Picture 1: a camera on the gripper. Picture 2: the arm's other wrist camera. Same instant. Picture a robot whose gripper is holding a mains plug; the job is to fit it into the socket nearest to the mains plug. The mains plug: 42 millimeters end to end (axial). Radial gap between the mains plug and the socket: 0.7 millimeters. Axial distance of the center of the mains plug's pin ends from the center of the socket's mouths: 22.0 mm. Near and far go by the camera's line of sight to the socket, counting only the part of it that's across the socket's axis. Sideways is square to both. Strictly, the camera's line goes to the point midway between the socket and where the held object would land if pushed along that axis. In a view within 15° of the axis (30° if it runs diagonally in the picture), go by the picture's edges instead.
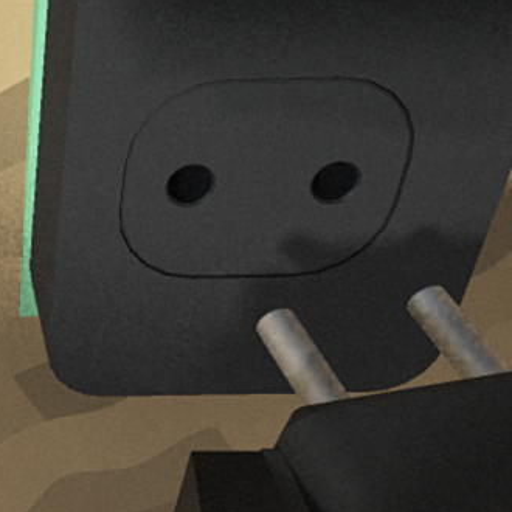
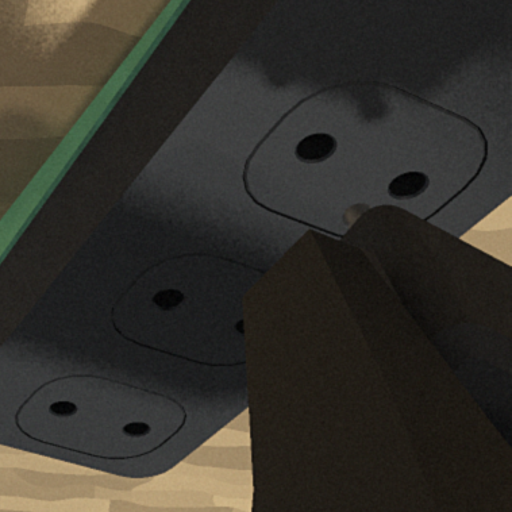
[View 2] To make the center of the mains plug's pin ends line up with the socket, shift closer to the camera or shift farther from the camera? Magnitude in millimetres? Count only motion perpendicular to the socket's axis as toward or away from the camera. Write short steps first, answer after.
View 2: tip at (415, 245), socket at (362, 167)
View 1: tip at (349, 307), socket at (263, 184)
Let g be the gap along the axis, d the offset away from view 2's camera, and s the offset to the right in view 2
s ≈ 1.7 mm
In view 2 it looks 12.6 mm out along the axis: 0.73 g + 0.68 d - 0.01 s = 12.6
In view 1 it looks 17.0 mm out along the axis: 0.57 g - 0.77 d + 0.29 s = 17.0
Solving: g = 22.0 mm, d = -5.1 mm
So: Farther, 5.1 mm

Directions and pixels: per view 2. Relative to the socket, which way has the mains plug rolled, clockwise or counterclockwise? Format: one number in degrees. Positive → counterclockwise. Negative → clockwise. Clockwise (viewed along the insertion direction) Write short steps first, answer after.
Across its tip, its midline runs from (405, 256) to (426, 234)
Matched to the socket, that would run from (406, 256) to (425, 234)
So it's rolled about 1° clockwise
So: -1

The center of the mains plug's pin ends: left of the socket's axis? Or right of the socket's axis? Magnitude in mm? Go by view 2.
Right, 1.7 mm

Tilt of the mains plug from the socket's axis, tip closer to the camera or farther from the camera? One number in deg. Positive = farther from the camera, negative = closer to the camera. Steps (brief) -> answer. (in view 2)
If it were straight, the mains plug would be seen about 53° from end-on
It's seen about 36° from end-on
Its tail end leans 53 - 36 = 17° closer to the camera, so its tip points farther from the camera
So: 17

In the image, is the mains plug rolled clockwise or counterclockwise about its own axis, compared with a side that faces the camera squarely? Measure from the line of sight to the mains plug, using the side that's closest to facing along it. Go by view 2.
Counterclockwise
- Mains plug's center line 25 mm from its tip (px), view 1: (487, 496)
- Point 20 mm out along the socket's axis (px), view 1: (320, 268)
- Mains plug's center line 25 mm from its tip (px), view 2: (497, 362)
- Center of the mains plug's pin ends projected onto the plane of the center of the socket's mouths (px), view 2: (363, 143)
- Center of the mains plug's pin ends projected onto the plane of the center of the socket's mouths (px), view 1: (282, 211)
